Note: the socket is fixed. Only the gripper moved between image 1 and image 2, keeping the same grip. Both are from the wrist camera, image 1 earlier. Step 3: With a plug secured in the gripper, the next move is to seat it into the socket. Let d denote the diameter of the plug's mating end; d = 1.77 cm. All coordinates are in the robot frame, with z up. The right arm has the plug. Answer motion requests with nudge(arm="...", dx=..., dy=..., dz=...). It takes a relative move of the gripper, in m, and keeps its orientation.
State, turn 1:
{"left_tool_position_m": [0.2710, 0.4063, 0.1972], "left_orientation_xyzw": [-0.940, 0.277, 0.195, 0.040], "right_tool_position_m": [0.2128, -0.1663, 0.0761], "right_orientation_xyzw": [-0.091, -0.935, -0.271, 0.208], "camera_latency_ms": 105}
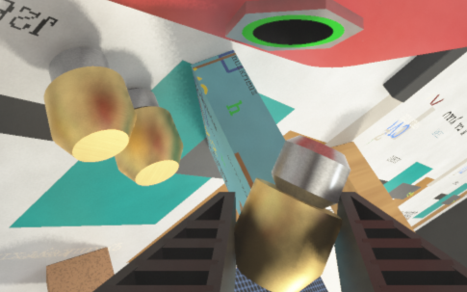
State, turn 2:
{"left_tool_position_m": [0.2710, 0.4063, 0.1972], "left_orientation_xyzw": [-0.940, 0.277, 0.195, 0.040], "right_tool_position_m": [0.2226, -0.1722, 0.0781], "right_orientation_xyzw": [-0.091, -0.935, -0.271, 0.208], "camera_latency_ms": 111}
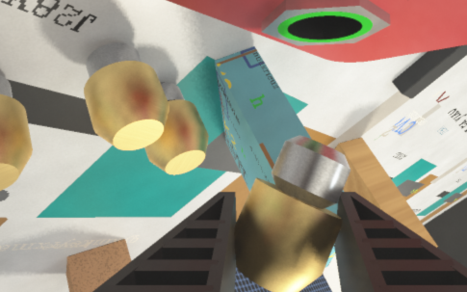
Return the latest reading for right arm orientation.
[-0.091, -0.935, -0.271, 0.208]
